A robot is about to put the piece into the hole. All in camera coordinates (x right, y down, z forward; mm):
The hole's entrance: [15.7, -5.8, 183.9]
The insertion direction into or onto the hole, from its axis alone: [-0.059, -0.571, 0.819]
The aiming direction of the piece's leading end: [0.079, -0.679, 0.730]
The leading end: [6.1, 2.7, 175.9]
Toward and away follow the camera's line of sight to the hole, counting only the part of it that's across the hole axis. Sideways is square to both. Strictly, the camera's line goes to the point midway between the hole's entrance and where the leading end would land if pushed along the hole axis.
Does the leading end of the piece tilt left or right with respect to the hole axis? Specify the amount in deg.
Right, 9°

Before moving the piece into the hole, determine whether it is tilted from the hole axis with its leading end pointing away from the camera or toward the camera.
Toward

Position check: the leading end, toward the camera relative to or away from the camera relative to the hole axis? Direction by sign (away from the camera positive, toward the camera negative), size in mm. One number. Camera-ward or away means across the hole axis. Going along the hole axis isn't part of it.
0

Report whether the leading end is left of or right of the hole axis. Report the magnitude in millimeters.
Left, 10 mm
